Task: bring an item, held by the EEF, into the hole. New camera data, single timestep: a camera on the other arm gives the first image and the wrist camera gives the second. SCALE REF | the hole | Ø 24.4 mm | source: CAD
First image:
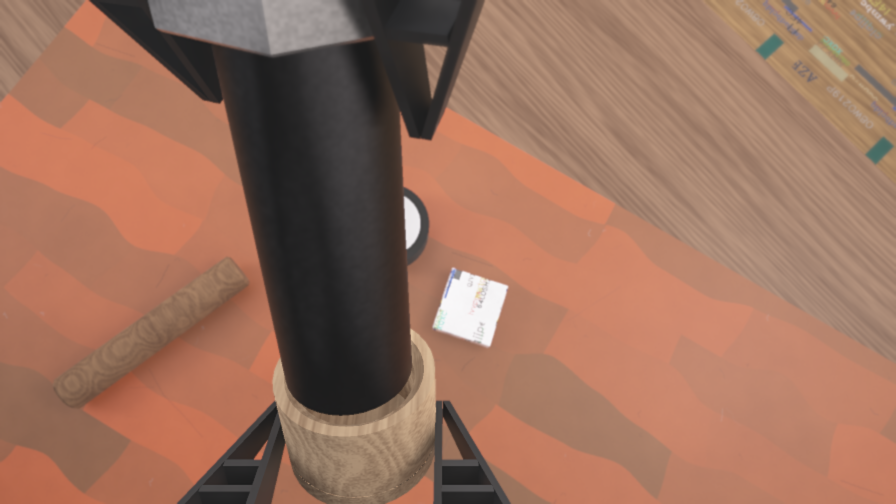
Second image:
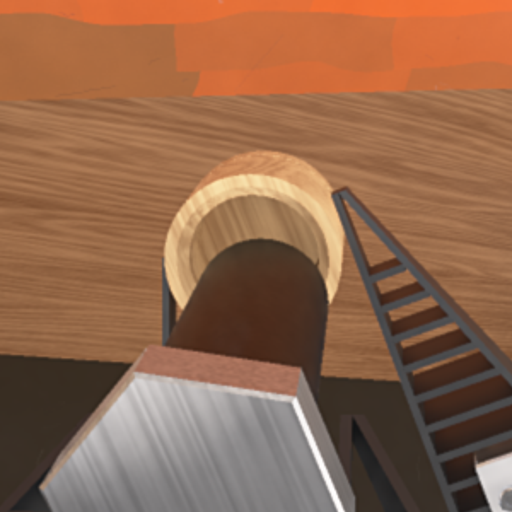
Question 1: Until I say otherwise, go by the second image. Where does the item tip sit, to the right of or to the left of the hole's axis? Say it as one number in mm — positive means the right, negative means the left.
+4.1
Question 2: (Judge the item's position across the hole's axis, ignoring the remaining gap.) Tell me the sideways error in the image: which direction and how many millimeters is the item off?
Right, 4.1 mm
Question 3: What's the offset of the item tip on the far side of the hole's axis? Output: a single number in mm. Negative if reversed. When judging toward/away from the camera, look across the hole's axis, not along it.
+4.4
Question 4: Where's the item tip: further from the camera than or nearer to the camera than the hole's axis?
further
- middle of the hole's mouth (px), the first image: [354, 370]
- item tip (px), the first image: [349, 365]
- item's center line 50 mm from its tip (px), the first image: [317, 122]
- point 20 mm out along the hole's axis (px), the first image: [345, 295]
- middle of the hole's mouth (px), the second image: [252, 261]
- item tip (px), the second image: [262, 302]
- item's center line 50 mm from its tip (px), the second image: [225, 419]
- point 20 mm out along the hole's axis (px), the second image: [240, 294]
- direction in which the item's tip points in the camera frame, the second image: [0.02, -0.22, 0.98]
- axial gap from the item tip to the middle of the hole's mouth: 7.8 mm
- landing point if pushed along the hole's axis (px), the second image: [266, 289]
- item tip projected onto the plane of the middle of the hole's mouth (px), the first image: [352, 392]
